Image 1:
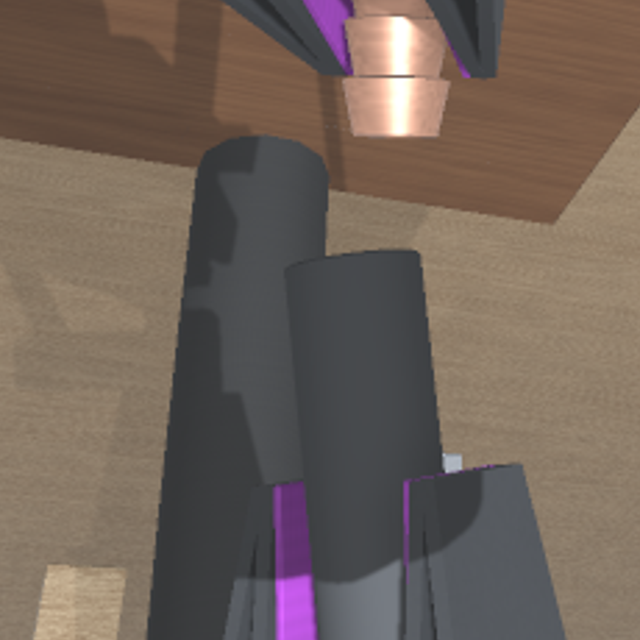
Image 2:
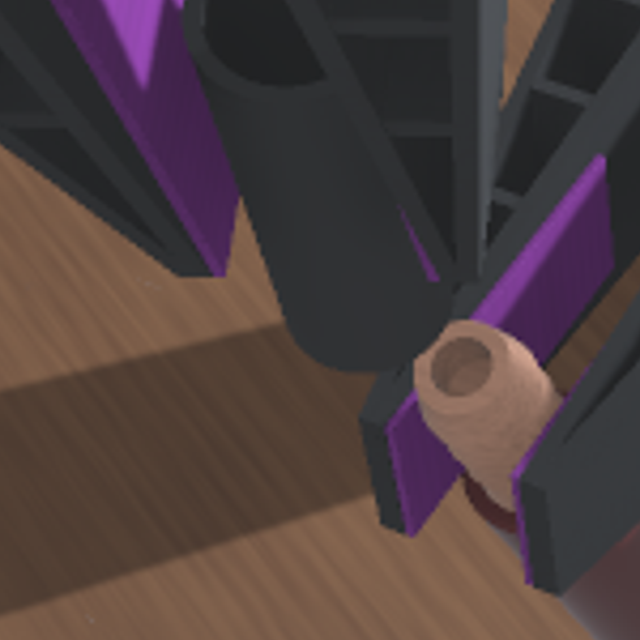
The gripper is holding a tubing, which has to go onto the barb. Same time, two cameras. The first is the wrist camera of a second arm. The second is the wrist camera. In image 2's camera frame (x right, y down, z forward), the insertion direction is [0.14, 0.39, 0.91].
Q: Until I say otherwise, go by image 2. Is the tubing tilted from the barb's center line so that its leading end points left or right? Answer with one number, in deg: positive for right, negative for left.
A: -11
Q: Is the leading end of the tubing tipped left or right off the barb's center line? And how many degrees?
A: 11 degrees left
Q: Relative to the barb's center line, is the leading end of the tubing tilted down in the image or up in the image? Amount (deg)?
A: 3 degrees down
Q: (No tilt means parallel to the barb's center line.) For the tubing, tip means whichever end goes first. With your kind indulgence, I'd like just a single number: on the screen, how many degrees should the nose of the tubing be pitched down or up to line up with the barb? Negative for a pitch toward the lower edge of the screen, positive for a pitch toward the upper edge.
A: +3°
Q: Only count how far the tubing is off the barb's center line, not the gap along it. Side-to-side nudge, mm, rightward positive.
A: 3.7 mm
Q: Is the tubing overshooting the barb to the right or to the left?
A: left
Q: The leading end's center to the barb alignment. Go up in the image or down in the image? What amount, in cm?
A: 0.12 cm down
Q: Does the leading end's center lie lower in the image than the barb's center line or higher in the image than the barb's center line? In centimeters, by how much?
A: 0.12 cm higher
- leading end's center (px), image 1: [352, 259]
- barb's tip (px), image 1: [395, 136]
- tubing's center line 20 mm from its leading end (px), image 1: [374, 473]
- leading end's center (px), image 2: [369, 297]
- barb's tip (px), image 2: [461, 366]
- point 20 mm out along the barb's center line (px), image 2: [381, 266]
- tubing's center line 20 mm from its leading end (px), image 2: [334, 169]
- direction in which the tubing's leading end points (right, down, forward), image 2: [-0.06, 0.44, 0.90]
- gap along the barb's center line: 1.17 cm
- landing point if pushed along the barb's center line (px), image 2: [416, 354]
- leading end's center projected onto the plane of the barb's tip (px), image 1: [355, 136]
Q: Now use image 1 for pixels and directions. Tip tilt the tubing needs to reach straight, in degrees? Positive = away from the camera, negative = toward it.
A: -9°
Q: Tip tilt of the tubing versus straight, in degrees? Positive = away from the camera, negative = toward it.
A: +9°
